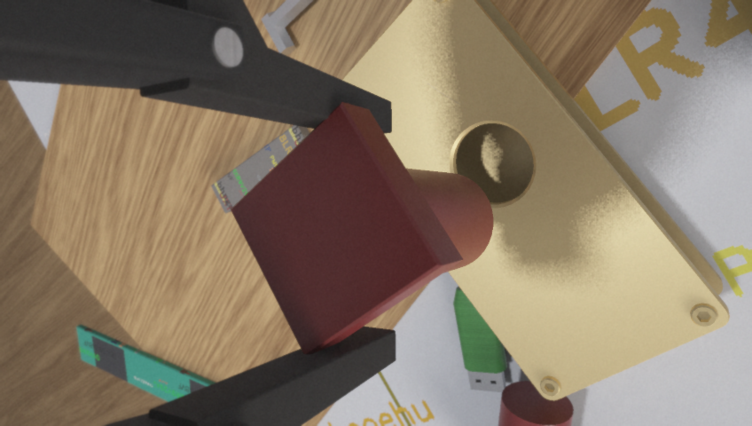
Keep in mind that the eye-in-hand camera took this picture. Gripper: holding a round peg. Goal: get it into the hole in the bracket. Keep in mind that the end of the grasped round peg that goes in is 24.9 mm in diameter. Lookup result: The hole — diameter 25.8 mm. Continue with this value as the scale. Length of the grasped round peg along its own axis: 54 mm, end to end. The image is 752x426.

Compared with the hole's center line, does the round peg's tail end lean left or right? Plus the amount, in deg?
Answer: left, 2 degrees

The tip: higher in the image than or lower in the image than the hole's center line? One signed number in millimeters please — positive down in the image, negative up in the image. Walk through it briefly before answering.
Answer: Tip at (446, 221), hole at (490, 165)
Gap along the axis ≈ 36.7 mm
Pushed straight in, it lands at (488, 191)
Its miss has a component of 26.3 px down in the image
Scale that way ≈ 3.12 px/mm
Offset = 26.3 / 3.12 = 8.4 mm
Final answer: 8.4

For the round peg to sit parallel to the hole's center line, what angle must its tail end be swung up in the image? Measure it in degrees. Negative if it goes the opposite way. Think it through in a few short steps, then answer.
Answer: Tip at (446, 221)
50 mm back along its center line: (334, 232)
If it were straight, that would be at (342, 293)
The difference has a component of 56.6 px up in the image
At about 5.32 px/mm, that's 56.6 / 5.32 = 10.6 mm
Its tail end leans asin(10.6 / 50) = 12° that way, so its tip points down in the image
Final answer: -12
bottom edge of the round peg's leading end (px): (440, 268)
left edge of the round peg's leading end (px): (404, 214)
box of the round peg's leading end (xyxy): [403, 172, 493, 268]
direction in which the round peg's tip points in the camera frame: [0.51, -0.03, 0.86]
